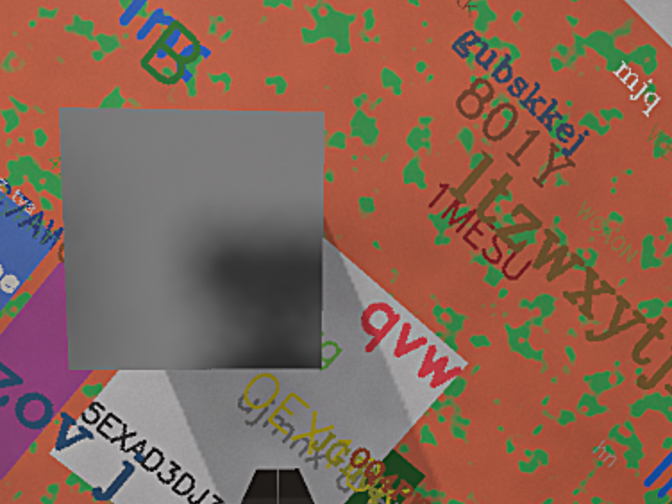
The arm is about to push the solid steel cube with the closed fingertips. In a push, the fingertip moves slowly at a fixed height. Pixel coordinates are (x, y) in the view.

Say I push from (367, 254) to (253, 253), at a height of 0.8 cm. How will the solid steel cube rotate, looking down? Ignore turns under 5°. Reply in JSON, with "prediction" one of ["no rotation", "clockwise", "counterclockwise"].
{"prediction": "no rotation"}
